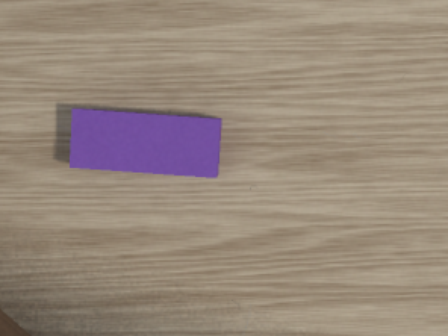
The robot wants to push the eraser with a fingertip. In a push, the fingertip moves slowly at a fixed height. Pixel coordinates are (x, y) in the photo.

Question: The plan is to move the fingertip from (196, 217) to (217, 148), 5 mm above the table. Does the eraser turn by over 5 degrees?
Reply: Yes
